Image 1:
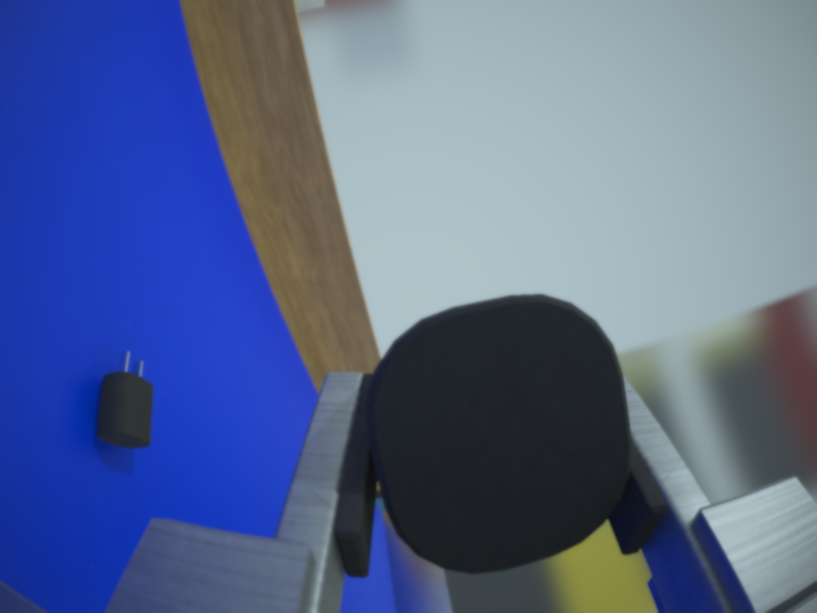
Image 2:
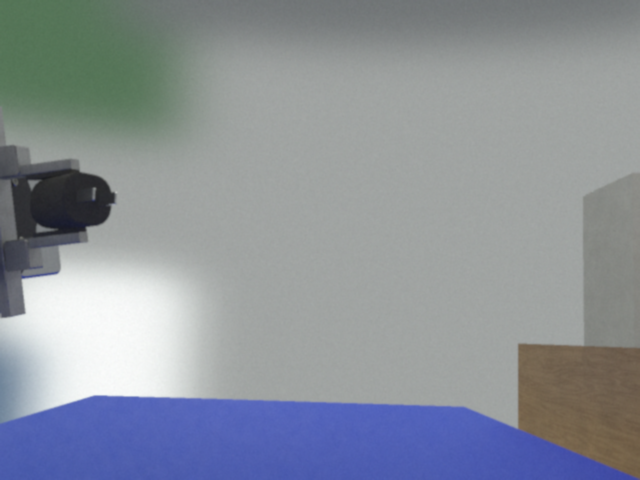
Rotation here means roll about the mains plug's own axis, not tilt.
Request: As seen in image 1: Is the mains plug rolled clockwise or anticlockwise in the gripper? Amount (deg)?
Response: 11° anticlockwise

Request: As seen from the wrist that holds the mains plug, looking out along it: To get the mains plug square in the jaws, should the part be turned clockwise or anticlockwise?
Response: Clockwise

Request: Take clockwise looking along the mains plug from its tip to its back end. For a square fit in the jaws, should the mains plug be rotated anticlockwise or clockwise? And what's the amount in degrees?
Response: 11° anticlockwise

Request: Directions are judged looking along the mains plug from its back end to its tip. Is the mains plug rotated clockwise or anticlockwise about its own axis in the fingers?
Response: Anticlockwise
